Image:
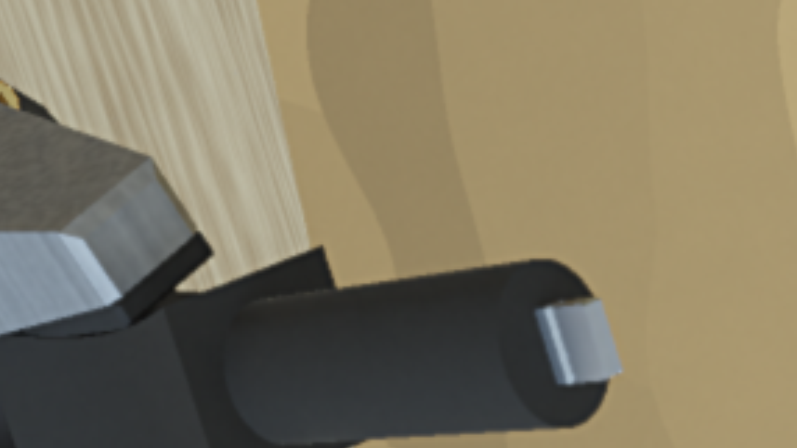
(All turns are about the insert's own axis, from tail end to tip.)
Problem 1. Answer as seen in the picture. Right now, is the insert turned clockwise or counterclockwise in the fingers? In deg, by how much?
clockwise, 17°
